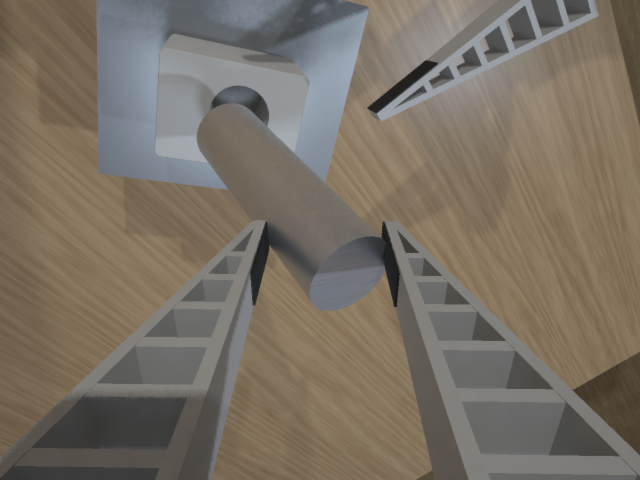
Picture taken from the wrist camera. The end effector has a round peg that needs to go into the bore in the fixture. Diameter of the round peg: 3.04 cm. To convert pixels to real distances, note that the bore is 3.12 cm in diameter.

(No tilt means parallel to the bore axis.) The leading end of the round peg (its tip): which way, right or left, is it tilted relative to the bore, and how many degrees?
Left, 19°
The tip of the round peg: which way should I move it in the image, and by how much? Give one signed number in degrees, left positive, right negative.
-19°
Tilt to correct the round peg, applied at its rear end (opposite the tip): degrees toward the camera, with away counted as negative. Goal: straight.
10°
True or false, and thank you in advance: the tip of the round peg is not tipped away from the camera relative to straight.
True
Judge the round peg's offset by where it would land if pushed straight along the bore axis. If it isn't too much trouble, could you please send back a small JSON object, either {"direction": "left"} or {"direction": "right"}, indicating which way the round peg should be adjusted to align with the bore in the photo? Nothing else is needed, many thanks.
{"direction": "right"}
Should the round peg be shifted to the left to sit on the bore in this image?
No
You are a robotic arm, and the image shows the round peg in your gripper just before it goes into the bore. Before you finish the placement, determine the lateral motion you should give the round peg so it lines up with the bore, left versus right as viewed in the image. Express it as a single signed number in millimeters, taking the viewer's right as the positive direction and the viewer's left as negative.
+6.3 mm
